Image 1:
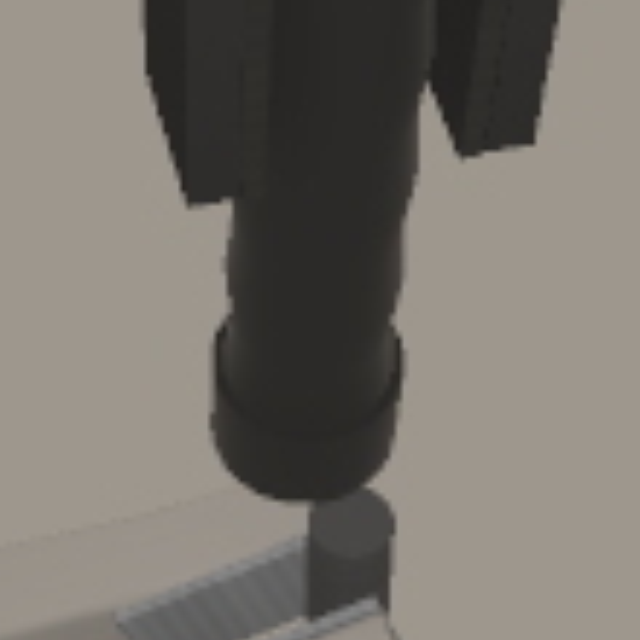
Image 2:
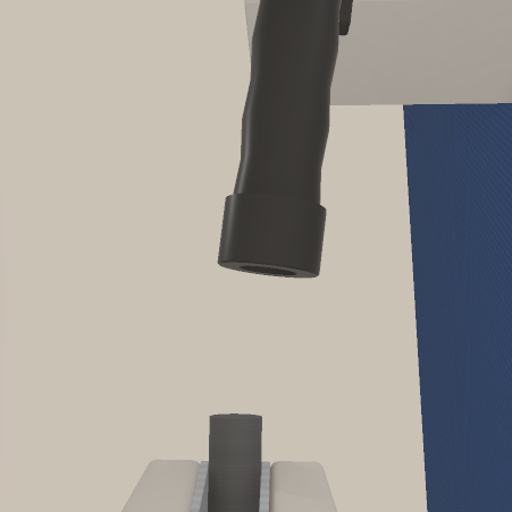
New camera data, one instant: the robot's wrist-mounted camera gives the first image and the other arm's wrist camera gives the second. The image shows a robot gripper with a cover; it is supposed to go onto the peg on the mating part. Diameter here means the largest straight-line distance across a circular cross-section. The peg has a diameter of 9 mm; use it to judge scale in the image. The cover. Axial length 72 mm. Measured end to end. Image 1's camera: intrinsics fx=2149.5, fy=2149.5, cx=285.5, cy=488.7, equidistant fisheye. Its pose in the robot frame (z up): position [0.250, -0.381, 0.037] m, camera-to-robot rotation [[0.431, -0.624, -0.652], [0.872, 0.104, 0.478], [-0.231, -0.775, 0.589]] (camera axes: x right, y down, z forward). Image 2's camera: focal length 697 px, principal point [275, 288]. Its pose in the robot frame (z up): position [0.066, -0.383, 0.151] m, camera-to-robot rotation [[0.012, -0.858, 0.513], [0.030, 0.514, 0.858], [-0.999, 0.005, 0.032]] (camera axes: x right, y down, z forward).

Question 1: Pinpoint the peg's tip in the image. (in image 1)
[351, 521]
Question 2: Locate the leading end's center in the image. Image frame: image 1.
[303, 426]
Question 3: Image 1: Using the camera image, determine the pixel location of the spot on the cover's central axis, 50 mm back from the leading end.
[330, 54]
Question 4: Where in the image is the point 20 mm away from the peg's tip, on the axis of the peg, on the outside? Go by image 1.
[356, 397]
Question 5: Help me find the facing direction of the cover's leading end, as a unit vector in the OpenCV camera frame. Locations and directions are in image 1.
[-0.03, 0.51, 0.86]
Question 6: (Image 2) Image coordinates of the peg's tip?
[235, 416]
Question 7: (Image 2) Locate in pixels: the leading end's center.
[268, 270]
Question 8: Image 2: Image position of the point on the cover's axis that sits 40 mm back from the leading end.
[296, 35]
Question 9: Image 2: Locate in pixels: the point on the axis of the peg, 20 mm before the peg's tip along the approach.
[237, 299]
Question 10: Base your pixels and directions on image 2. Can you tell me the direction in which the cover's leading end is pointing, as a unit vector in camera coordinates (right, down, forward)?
[-0.12, 0.99, -0.08]
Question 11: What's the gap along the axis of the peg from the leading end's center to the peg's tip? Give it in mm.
24 mm
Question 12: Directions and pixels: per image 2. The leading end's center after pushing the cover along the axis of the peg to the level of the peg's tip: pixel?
[266, 421]
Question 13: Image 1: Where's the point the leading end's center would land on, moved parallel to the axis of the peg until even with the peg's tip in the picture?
[301, 576]
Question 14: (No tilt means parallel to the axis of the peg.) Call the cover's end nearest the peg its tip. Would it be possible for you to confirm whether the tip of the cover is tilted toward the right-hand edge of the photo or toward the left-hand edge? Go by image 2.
It is tilted toward the left-hand edge.
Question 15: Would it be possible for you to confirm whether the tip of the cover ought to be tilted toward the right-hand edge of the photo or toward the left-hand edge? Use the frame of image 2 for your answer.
It ought to be tilted toward the right-hand edge.
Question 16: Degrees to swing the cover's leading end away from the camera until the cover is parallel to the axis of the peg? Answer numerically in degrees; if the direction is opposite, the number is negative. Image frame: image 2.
0
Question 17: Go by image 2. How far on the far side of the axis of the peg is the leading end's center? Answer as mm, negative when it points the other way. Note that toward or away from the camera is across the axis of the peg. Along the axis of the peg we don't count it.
-7
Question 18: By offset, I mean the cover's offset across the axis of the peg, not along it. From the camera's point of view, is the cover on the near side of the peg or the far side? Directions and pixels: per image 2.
The near side.
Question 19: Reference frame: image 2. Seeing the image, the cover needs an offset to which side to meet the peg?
The left
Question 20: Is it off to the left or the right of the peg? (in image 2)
right
